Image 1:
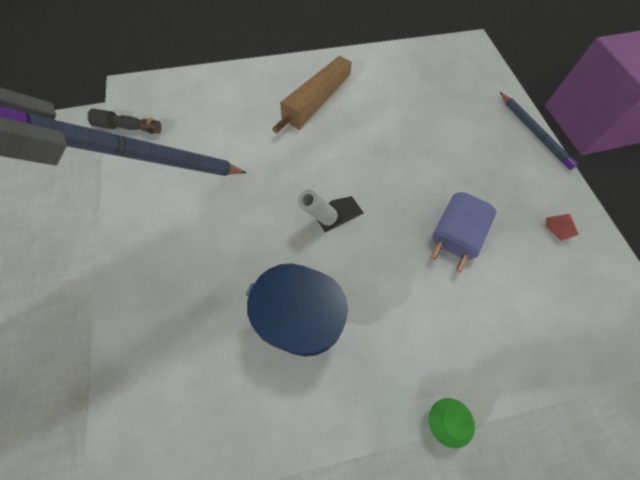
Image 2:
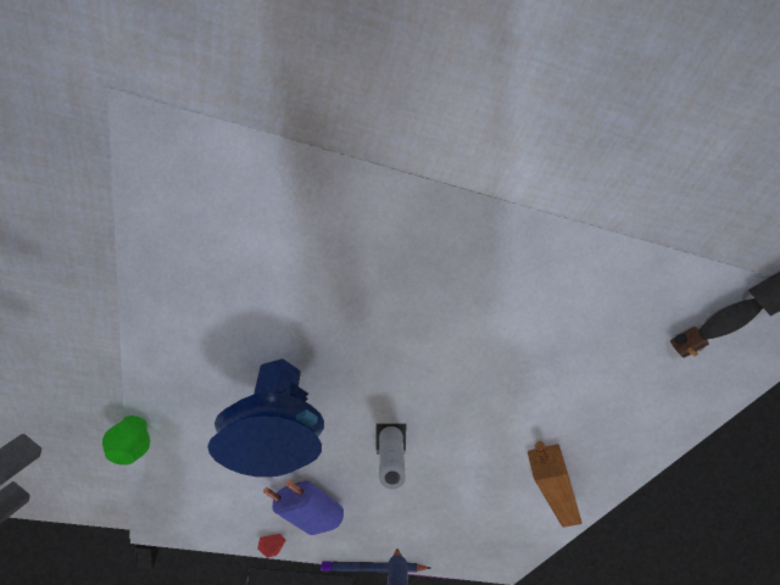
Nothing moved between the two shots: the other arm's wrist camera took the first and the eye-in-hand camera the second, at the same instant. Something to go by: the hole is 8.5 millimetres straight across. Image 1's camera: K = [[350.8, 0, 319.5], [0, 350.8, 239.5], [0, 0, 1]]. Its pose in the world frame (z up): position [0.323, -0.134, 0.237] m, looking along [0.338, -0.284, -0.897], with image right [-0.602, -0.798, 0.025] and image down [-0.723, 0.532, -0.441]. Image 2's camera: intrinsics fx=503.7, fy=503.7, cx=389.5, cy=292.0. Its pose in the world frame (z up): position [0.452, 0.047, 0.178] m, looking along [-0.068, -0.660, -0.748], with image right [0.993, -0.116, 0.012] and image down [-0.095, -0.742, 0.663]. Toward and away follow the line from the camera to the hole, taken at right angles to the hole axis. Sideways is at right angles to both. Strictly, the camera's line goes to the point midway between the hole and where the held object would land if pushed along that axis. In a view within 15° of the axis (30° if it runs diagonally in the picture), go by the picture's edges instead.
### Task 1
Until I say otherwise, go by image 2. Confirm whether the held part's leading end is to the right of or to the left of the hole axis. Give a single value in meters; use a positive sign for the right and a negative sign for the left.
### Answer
0.001
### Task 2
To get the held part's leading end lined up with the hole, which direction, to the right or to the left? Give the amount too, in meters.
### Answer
Left, 0.001 m
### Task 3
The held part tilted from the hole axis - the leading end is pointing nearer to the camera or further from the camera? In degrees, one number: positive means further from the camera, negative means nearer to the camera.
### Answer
18
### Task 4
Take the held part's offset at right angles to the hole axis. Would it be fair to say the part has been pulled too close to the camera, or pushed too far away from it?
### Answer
pulled
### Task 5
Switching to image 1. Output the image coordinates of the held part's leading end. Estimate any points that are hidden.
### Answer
[245, 172]
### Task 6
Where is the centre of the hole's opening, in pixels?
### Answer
[307, 199]
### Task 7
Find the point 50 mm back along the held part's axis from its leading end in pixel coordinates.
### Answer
[150, 152]
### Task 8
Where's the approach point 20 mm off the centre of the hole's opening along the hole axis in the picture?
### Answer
[294, 189]
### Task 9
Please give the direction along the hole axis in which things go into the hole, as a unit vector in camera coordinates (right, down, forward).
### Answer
[0.36, 0.20, 0.91]
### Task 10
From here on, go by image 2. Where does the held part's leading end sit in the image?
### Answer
[397, 549]
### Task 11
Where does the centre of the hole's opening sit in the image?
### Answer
[392, 477]
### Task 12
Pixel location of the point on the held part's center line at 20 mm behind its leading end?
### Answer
[397, 573]
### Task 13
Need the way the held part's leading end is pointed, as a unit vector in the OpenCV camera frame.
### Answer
[0.00, 0.04, 1.00]
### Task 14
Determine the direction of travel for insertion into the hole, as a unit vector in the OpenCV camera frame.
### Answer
[-0.02, -0.27, 0.96]
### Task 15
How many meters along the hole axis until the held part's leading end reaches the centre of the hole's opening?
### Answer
0.061 m
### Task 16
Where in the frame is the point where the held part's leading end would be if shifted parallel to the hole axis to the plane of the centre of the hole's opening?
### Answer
[393, 463]
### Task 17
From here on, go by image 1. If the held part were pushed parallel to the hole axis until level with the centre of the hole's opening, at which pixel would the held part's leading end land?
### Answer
[296, 207]
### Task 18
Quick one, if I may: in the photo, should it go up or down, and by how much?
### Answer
Up, 8 mm
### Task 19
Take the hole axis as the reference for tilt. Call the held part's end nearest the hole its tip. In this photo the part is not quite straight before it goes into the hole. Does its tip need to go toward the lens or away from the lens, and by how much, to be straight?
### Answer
Away from the lens, 5°
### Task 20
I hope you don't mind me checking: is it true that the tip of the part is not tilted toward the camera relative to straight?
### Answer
No
